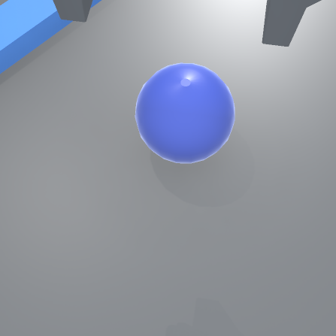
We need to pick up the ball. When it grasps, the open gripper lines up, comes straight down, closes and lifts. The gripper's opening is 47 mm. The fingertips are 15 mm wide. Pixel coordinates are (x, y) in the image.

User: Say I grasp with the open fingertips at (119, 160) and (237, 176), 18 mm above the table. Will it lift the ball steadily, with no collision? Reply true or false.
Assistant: false
